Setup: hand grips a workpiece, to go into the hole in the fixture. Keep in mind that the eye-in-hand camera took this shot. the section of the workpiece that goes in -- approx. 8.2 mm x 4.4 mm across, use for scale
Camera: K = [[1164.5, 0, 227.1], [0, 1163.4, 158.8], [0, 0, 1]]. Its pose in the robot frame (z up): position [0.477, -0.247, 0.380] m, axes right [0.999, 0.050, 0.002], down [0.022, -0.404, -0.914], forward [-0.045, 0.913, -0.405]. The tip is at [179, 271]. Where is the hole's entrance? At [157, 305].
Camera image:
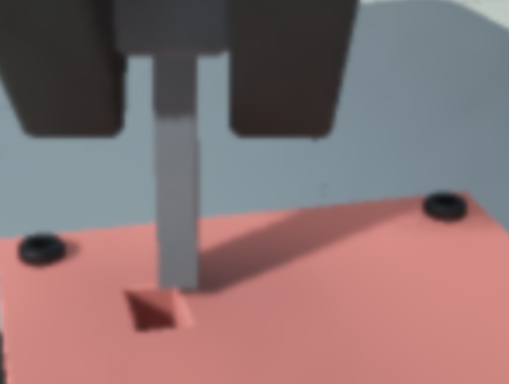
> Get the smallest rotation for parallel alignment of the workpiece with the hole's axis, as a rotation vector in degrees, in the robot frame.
[0, 0, 0]

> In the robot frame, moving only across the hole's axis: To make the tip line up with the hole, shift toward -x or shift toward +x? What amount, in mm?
-x, 2.1 mm

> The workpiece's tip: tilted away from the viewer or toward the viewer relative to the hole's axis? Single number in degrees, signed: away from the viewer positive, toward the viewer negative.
0

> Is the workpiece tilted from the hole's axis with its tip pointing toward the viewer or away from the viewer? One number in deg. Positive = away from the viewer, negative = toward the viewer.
0

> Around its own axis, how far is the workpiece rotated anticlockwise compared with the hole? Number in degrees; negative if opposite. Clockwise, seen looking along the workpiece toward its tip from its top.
-14

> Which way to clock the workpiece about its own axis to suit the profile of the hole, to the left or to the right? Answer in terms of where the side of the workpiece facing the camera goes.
Right

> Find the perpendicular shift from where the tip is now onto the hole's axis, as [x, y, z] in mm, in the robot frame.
[-2.1, -5.0, 0.0]

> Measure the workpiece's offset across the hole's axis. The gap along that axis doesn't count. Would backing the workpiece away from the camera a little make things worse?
Yes

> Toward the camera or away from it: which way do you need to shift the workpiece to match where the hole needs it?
Toward

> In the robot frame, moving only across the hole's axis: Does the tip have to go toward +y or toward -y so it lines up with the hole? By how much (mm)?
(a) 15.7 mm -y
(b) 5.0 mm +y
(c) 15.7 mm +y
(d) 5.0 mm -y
d

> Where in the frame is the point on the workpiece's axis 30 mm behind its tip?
[174, 24]

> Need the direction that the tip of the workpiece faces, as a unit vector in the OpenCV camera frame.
[0.00, 0.91, 0.40]

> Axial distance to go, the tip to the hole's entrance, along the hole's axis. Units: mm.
1.6 mm

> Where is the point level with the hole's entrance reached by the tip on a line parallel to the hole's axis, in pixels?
[179, 283]

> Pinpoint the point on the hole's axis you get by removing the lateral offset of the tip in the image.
[156, 293]

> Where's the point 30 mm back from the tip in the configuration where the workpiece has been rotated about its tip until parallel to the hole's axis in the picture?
[174, 24]
